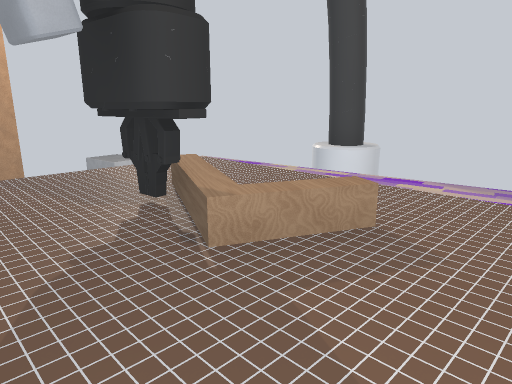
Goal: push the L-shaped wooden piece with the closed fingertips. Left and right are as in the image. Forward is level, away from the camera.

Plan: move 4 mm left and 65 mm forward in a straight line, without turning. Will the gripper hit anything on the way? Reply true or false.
true
